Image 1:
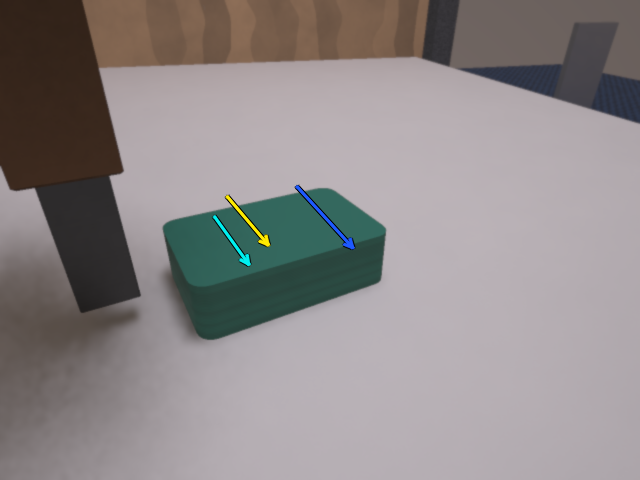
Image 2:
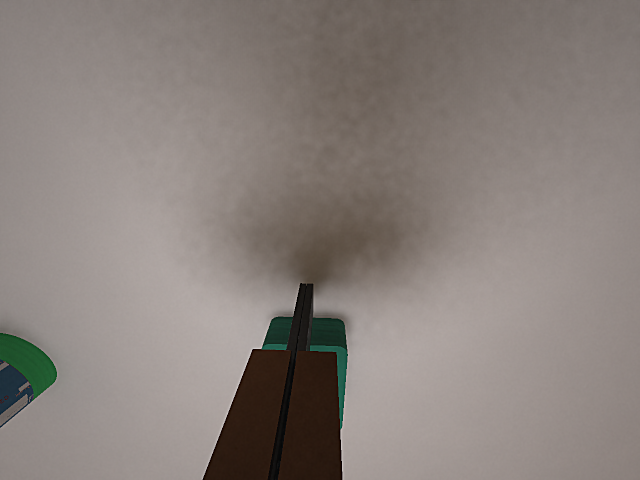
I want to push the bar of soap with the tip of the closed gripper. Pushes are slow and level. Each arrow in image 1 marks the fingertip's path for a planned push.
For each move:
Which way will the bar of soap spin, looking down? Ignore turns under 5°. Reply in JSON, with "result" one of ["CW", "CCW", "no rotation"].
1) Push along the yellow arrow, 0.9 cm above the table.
{"result": "no rotation"}
